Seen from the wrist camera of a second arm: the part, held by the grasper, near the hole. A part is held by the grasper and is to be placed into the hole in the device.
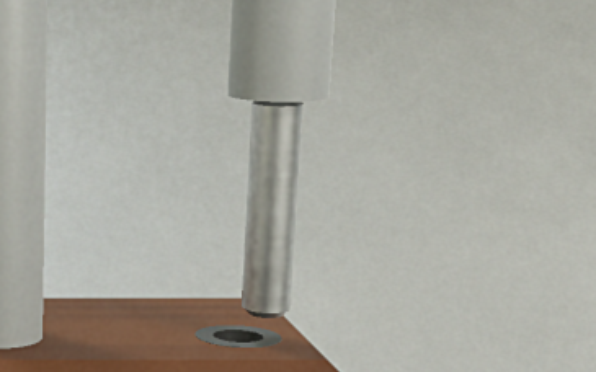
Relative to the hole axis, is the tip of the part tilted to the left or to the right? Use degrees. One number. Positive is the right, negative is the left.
0

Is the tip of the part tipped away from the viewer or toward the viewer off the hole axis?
away

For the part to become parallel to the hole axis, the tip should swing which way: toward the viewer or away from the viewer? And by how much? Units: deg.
2° toward

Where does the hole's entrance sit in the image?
[238, 336]

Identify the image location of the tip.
[265, 313]

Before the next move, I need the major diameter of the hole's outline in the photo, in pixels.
51

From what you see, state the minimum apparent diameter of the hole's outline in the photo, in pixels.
13

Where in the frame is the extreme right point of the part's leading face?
[282, 314]

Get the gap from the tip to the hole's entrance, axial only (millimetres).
2.3

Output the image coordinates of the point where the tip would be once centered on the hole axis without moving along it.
[239, 310]

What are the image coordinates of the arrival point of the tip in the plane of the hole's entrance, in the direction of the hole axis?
[264, 340]

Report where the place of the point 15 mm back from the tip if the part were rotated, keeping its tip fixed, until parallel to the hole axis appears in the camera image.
[275, 132]
